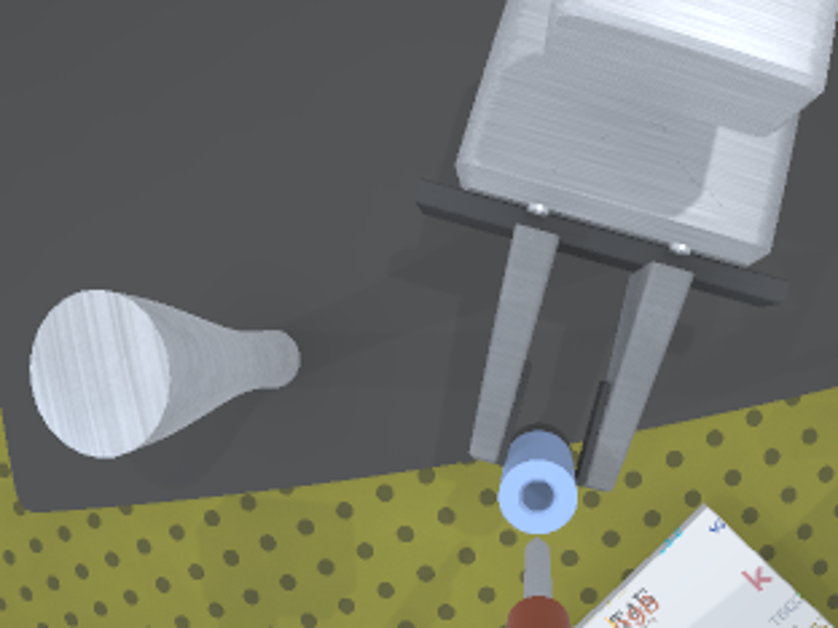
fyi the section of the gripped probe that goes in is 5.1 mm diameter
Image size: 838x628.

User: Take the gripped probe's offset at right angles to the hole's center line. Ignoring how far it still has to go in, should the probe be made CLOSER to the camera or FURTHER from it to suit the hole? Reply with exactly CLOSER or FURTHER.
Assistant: CLOSER
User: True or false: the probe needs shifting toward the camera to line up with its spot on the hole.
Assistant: True
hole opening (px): (538, 497)
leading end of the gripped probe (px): (537, 538)
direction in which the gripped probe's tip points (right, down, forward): [-0.04, 0.00, 1.00]
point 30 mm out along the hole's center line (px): (537, 545)
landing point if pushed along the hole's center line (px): (537, 527)
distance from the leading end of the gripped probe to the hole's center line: 7 mm
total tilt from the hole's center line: 1 degree
